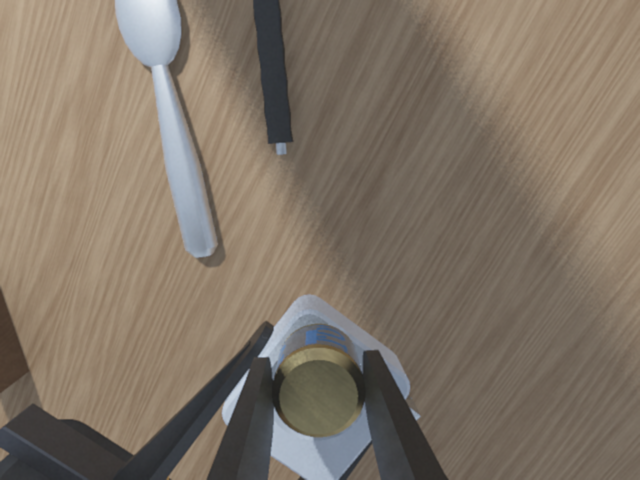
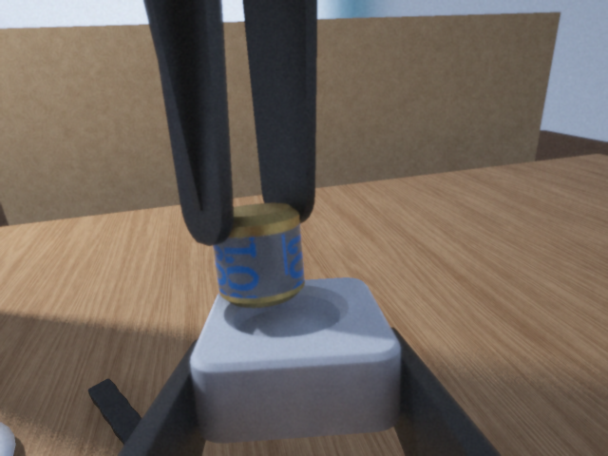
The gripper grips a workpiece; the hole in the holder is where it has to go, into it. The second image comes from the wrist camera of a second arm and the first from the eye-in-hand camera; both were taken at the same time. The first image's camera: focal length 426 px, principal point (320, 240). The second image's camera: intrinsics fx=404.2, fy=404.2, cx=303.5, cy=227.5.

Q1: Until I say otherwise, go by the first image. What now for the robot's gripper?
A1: Shift the workpiece 10.1 mm away from the camera. Then push it straight in.

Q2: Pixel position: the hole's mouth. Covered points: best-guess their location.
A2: (316, 392)

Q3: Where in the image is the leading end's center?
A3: (318, 359)

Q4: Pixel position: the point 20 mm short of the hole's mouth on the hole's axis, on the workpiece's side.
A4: (318, 434)

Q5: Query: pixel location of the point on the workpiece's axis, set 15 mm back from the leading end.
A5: (318, 383)

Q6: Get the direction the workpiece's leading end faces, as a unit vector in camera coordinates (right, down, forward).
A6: [-0.01, -0.11, 0.99]

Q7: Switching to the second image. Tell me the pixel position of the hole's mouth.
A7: (286, 307)

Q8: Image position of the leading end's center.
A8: (263, 293)

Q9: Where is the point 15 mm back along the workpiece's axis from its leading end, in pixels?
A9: (257, 237)

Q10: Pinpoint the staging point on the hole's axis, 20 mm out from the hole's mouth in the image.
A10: (281, 225)

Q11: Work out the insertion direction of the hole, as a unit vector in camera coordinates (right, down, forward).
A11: [0.04, 0.97, 0.22]

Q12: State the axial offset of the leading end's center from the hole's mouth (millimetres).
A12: 0.5

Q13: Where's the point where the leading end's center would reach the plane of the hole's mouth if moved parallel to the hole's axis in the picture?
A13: (263, 295)

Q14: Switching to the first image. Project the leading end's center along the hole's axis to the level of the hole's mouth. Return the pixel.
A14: (318, 358)

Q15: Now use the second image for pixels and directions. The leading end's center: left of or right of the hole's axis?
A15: Left

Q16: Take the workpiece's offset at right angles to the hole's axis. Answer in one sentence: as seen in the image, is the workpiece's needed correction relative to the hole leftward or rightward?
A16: Its needed correction is rightward.
